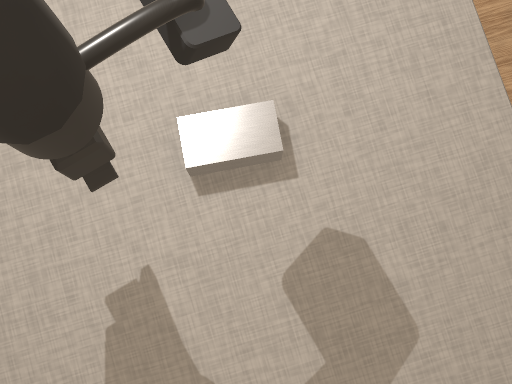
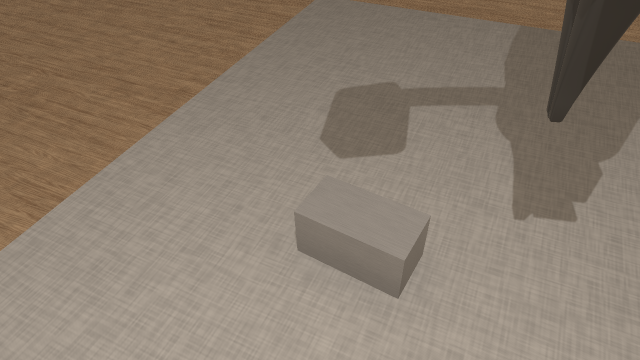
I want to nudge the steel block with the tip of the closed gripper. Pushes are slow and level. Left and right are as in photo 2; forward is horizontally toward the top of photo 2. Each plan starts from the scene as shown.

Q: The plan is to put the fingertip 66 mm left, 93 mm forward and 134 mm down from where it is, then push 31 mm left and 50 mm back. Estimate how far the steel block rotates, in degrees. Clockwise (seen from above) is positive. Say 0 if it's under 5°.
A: 0

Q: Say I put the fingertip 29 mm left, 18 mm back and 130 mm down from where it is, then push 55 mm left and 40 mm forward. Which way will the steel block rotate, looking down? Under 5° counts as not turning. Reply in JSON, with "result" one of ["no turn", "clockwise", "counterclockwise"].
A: {"result": "no turn"}

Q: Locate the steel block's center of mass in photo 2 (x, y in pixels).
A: (360, 233)
